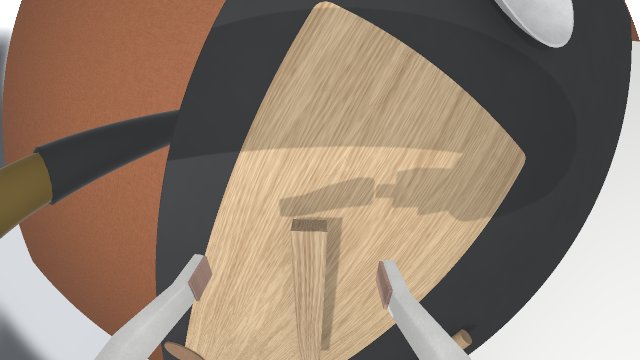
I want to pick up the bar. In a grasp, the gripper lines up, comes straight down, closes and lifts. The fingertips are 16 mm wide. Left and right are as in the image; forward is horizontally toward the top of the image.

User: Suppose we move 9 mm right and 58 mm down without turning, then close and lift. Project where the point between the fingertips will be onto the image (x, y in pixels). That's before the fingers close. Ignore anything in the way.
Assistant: (309, 222)

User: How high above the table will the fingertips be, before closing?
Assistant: 8 mm

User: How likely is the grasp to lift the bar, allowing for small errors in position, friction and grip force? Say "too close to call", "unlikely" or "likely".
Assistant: likely

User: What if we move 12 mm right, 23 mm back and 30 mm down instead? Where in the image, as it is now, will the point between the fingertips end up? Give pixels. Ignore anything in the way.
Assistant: (312, 266)

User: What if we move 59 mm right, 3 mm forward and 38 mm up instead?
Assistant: (406, 315)

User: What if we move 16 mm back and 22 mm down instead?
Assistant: (294, 267)

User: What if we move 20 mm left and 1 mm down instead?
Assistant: (257, 269)

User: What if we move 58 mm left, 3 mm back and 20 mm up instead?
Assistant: (191, 289)

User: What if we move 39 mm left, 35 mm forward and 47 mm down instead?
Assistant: (240, 186)

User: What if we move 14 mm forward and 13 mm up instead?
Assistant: (285, 269)
